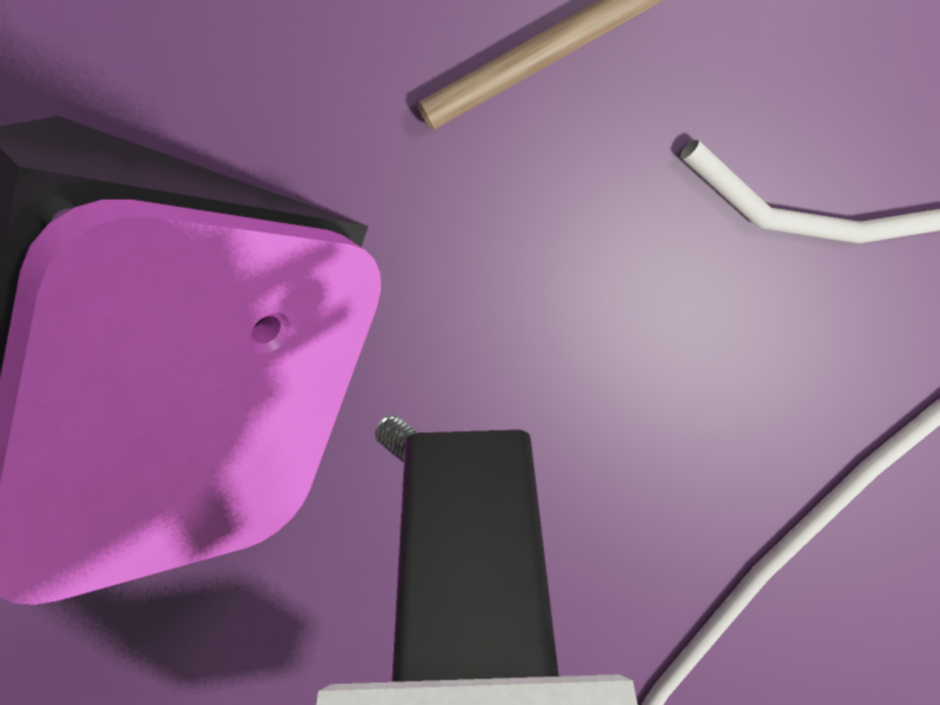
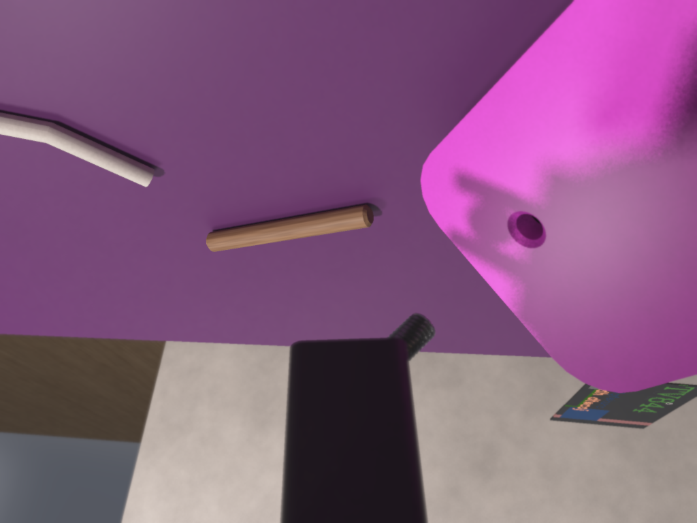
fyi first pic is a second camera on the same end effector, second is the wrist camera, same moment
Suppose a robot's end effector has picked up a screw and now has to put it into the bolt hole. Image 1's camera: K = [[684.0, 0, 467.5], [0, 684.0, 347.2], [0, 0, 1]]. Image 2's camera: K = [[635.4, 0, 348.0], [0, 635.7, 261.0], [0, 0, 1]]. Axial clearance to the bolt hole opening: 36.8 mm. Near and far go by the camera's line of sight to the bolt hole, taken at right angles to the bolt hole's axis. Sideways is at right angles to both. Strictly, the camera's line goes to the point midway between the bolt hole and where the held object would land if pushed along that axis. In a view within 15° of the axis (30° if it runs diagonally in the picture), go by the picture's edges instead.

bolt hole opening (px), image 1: (270, 332)
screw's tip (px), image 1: (386, 428)
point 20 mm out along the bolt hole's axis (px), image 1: (327, 382)
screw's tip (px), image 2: (423, 324)
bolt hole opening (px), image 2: (526, 229)
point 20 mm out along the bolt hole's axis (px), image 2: (476, 279)
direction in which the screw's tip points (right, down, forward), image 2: [0.67, -0.55, 0.50]
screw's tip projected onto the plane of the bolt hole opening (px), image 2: (522, 228)
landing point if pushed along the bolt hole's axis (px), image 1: (274, 331)
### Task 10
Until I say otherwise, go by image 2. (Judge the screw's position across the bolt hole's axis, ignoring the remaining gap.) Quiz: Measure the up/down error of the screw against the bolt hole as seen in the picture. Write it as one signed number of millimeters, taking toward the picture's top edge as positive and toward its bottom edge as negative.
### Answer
+1 mm
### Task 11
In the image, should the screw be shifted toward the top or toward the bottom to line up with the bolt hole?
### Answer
Toward the bottom
